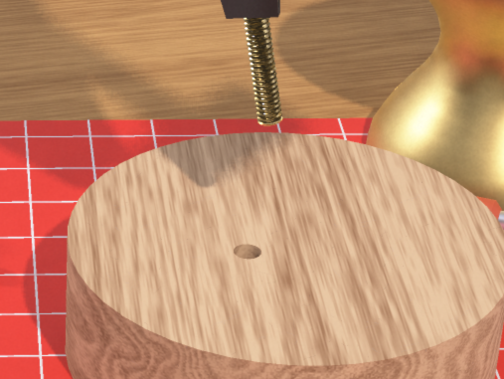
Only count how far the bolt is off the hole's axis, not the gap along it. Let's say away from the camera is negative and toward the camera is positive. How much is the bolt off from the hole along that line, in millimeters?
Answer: -1.8 mm
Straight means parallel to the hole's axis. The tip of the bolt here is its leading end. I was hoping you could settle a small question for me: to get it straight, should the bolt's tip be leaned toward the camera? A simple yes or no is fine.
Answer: No
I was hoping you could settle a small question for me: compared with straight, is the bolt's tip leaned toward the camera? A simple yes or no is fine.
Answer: Yes
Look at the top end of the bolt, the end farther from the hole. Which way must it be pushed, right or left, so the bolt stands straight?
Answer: Right
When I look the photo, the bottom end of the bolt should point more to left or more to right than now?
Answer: left
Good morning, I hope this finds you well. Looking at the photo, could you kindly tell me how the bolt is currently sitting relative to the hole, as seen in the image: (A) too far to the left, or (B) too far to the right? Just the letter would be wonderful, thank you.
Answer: B
